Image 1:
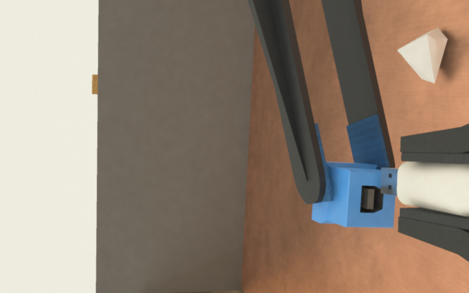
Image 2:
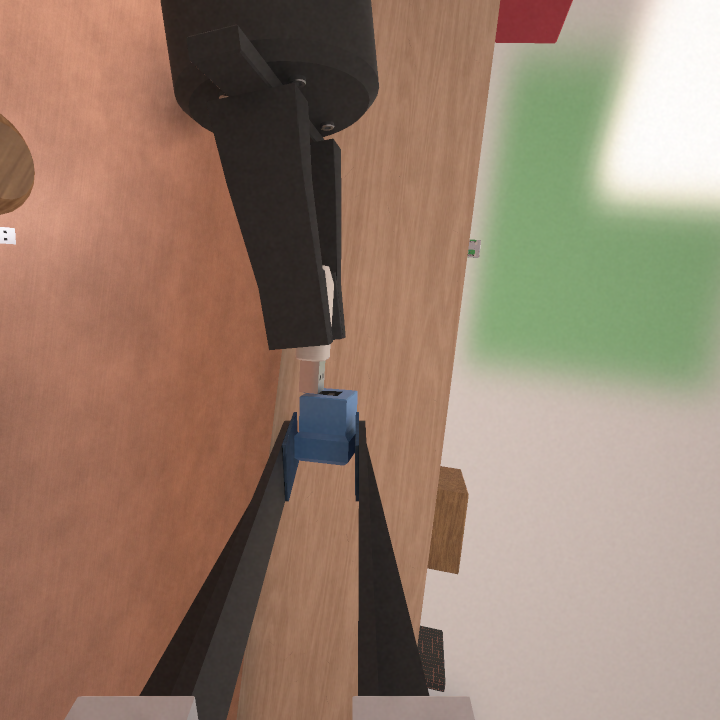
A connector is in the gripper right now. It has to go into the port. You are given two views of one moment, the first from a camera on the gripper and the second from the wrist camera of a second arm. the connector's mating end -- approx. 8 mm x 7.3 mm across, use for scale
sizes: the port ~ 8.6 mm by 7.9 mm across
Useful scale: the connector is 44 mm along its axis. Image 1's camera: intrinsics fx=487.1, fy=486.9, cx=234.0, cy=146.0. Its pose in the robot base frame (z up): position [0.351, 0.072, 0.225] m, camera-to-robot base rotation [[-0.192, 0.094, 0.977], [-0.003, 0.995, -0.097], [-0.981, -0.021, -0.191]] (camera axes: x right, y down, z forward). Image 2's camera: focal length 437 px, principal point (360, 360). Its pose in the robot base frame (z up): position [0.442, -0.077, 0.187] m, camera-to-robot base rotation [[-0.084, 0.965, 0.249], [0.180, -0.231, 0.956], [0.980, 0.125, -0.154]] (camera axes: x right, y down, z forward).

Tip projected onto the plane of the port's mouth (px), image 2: (310, 395)
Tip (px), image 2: (310, 391)
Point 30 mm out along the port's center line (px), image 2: (332, 312)
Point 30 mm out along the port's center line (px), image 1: (433, 214)
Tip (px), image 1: (390, 180)
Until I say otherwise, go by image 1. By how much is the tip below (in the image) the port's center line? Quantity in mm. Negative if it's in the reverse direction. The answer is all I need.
-7
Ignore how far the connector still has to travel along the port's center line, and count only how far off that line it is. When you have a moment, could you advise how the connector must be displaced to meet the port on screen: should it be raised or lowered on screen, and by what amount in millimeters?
Lowered, 7 mm
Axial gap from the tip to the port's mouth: 1 mm
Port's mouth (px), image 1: (372, 199)
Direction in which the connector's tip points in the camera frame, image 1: [-0.22, 0.01, 0.98]
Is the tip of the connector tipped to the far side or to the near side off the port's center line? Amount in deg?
Far side, 2°
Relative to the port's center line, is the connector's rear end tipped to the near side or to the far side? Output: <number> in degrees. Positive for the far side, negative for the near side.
-2
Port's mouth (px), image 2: (329, 393)
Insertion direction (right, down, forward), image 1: [-0.26, -0.03, 0.97]
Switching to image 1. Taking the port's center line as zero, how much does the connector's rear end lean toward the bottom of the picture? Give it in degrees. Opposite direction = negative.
-1
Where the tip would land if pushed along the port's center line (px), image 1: (388, 180)
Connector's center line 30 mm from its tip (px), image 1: (453, 187)
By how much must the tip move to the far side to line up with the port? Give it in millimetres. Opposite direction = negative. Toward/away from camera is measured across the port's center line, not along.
-4
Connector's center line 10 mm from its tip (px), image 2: (312, 363)
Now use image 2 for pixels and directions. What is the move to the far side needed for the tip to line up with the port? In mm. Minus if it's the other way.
+5
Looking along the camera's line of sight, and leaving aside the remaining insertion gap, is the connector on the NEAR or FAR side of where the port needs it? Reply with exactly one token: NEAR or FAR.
NEAR
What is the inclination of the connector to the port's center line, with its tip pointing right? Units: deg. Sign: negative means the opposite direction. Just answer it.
-2
